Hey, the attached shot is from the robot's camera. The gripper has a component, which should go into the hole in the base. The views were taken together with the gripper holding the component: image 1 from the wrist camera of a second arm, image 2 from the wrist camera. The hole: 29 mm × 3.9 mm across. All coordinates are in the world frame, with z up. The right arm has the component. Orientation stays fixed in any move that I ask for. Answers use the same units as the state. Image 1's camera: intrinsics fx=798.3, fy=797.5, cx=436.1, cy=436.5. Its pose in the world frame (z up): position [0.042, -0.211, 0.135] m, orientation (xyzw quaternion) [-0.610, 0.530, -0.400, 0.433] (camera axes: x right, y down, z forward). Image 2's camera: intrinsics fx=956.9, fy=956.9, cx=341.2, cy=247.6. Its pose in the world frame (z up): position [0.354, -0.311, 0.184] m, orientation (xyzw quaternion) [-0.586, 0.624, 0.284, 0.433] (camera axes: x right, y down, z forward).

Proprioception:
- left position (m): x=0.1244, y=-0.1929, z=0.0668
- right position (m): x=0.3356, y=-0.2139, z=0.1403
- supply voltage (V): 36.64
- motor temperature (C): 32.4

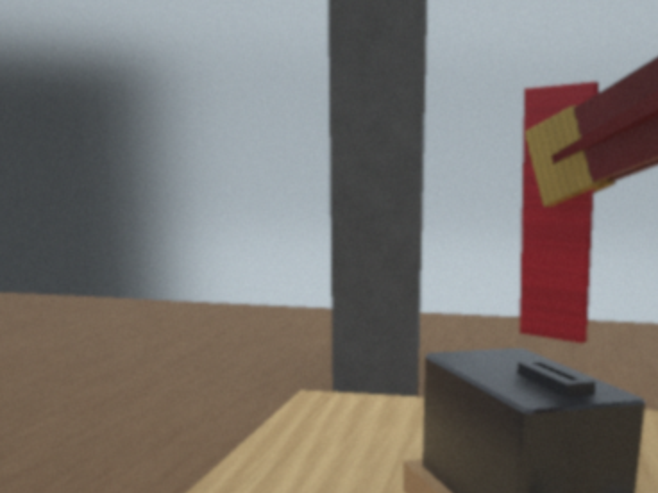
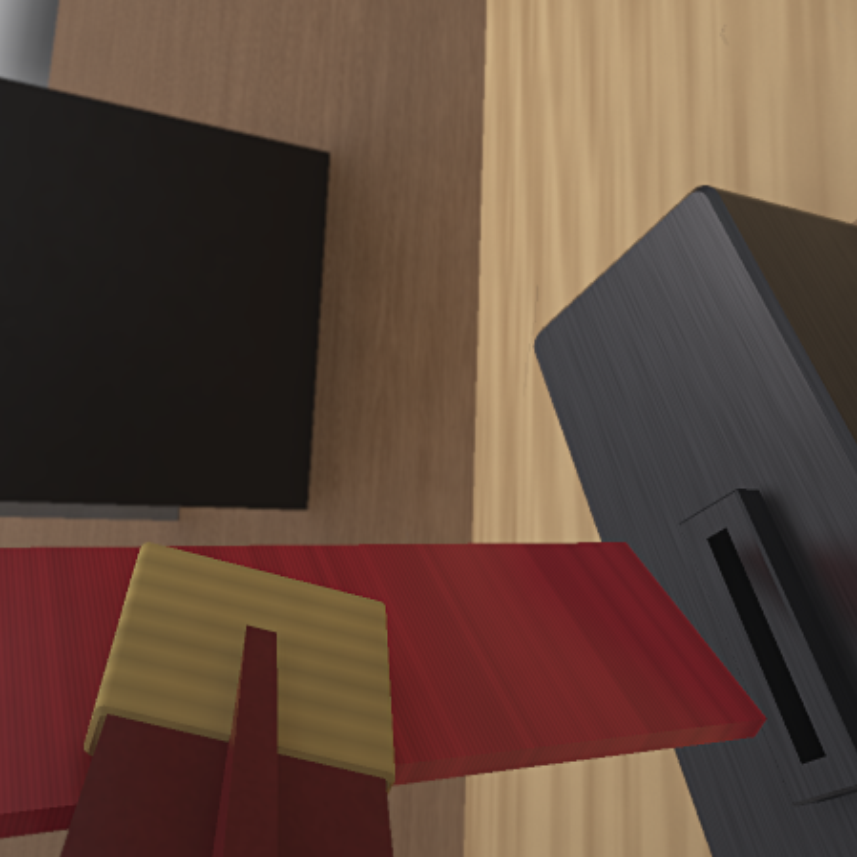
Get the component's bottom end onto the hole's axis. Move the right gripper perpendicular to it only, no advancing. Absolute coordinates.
x=0.3346, y=-0.2158, z=0.1403
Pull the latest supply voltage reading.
36.64 V
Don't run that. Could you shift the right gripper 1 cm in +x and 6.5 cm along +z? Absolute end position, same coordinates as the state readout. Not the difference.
x=0.3456, y=-0.2139, z=0.2053
